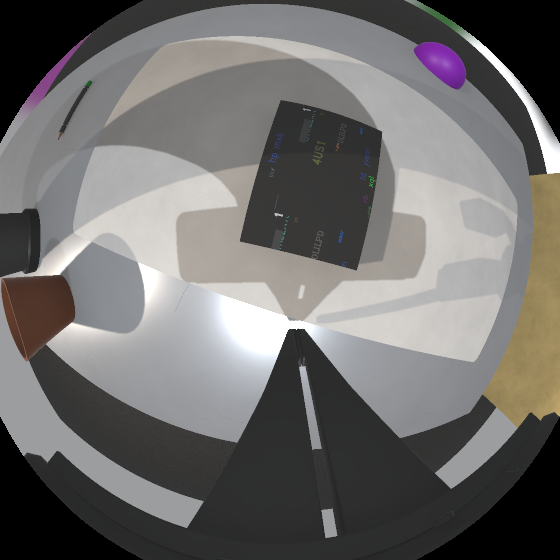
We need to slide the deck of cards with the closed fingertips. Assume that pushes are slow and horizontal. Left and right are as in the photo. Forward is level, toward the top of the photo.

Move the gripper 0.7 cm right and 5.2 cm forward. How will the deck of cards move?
It slides along with almost no turn.

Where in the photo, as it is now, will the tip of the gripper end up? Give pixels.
[311, 239]

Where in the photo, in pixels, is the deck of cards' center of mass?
[317, 179]
